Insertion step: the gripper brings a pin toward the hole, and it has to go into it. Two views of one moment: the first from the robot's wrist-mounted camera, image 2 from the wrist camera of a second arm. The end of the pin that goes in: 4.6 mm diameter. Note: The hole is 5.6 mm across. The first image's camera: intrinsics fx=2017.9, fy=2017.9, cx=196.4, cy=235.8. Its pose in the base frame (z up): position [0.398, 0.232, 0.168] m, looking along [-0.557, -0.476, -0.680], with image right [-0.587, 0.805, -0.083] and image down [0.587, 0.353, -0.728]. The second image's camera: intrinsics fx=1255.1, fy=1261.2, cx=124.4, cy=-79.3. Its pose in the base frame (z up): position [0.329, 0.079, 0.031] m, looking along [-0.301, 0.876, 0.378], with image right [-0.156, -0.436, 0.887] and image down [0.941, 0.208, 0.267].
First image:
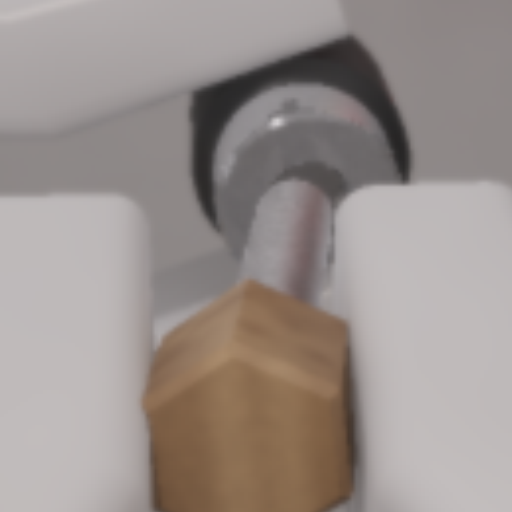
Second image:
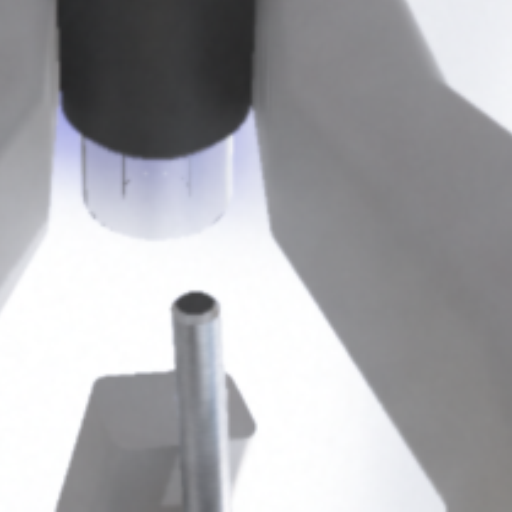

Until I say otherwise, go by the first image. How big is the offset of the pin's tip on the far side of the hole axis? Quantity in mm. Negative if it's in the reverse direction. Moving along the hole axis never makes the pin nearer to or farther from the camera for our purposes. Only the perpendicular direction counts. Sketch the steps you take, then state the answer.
The first image: tip at (294, 214), hole at (310, 205)
The second image: tip at (195, 302), hole at (156, 194)
Let g be the gap along the axis, d the offset away from the first image's camera, and s the offset to the right in the first image
s ≈ -1.0 mm
In the first image it looks 0.3 mm out along the axis: 0.3 g + 0.95 d + 0.01 s = 0.3
In the second image it looks 9.2 mm out along the axis: 0.78 g + 0.09 d - 0.62 s = 9.2
Solving: g = 11.4 mm, d = -3.3 mm
=> -3.3

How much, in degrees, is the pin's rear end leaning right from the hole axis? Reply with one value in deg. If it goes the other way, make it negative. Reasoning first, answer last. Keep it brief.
Tip at (294, 214)
30 mm back along its center line: (256, 398)
If it were straight, that would be at (332, 411)
The difference has a component of 72.3 px left
At about 21.99 px/mm, that's 72.3 / 21.99 = 3.3 mm
Its rear end leans asin(3.3 / 30) = 6° that way, so its tip points right
=> -6

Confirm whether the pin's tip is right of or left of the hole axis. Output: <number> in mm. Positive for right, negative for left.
-1.0

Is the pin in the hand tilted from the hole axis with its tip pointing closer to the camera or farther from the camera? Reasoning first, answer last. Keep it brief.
Tip at (294, 214)
30 mm back along its center line: (256, 398)
If it were straight, that would be at (332, 411)
The difference has a component of 25.4 px closer to the camera
At about 20.33 px/mm, that's 25.4 / 20.33 = 1.2 mm
Its rear end leans asin(1.2 / 30) = 2° that way, so its tip points farther from the camera
=> Farther
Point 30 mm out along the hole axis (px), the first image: (348, 377)
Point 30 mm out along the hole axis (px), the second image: (157, 449)
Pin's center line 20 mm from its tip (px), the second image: (206, 481)
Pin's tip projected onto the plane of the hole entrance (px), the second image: (196, 199)
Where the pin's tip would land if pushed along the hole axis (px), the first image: (284, 162)

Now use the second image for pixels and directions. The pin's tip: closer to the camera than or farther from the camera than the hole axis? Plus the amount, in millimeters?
Closer, 0.5 mm

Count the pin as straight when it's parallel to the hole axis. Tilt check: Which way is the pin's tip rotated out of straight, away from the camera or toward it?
The tip is rotated 6° away from the camera.

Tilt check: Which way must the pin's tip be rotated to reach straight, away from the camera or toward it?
The tip must be rotated 6° toward the camera.
